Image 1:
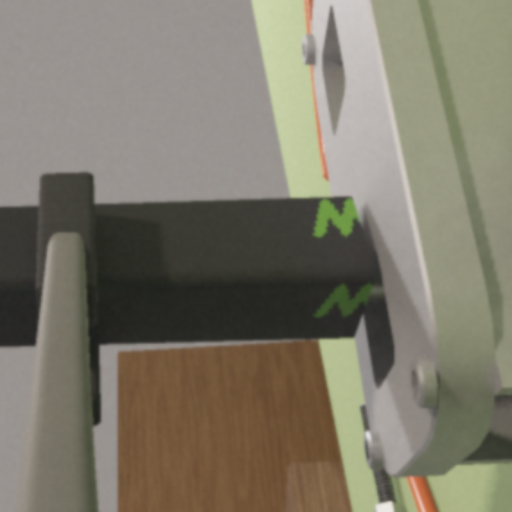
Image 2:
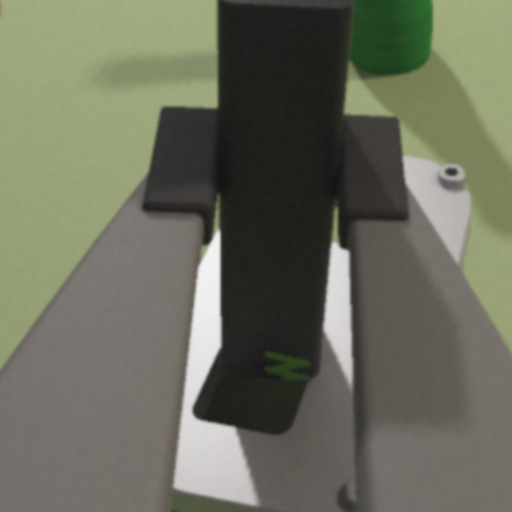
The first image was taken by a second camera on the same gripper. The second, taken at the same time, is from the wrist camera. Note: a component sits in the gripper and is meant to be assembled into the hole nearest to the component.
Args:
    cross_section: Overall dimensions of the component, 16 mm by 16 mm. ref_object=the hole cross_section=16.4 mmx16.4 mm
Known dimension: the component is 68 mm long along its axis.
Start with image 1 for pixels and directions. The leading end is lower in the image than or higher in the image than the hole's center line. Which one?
Higher

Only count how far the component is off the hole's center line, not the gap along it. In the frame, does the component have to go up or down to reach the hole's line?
It has to go down in the frame.
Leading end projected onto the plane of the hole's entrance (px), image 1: [367, 266]
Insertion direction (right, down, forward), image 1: [0.99, -0.08, -0.13]
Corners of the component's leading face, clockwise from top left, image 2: [225, 300], [320, 303], [320, 379], [219, 377]
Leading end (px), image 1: [351, 267]

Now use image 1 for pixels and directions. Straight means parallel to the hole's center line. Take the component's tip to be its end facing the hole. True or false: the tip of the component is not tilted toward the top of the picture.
True

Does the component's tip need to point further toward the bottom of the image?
No
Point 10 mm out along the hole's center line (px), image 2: [247, 344]
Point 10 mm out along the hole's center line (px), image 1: [302, 325]
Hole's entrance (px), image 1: [376, 321]

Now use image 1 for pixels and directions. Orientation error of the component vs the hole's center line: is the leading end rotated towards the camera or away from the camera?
Away
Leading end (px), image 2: [271, 339]
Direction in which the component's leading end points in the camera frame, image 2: [-0.09, 0.75, 0.65]
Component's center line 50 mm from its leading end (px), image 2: [282, 93]

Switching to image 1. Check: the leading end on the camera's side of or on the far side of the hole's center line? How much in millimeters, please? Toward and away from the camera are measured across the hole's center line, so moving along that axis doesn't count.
Far side, 2.4 mm

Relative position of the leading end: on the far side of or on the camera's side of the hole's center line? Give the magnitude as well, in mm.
Far side, 2.4 mm
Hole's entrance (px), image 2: [253, 386]
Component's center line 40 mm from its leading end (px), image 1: [73, 275]

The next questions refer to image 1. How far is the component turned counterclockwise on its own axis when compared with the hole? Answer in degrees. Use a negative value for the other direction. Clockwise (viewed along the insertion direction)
15.7
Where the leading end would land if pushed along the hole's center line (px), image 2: [272, 348]

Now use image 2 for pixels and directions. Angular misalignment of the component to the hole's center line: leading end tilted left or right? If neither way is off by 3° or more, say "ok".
Left

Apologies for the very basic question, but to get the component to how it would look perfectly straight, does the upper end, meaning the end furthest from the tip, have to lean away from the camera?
Yes

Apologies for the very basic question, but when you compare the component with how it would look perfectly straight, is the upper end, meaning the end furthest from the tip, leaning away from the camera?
No
